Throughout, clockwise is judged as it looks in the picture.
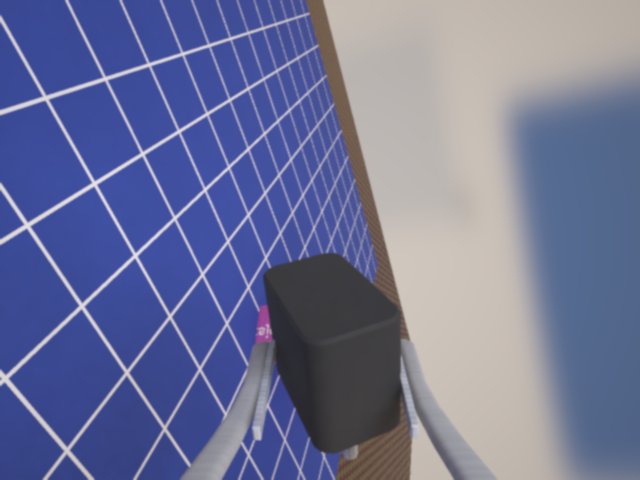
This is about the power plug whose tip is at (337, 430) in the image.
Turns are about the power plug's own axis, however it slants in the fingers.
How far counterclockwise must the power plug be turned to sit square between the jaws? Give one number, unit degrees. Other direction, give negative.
-23.4
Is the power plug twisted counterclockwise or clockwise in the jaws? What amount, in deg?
counterclockwise, 23.4°
